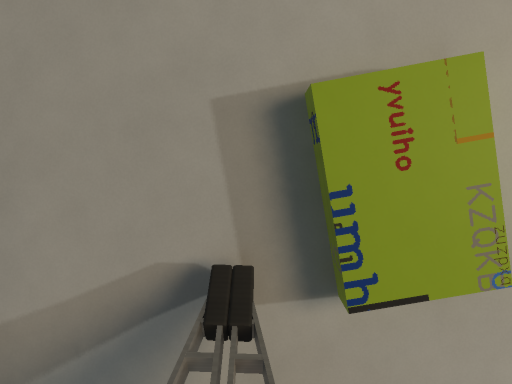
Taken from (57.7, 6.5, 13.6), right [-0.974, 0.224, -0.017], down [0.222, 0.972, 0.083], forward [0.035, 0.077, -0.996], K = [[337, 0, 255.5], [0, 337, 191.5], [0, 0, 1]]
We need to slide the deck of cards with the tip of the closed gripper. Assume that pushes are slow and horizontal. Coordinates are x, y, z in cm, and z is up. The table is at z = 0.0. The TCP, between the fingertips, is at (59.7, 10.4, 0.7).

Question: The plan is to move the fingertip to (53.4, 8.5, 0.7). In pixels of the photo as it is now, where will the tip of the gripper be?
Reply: (382, 190)

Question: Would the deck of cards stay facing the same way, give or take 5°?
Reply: Yes.
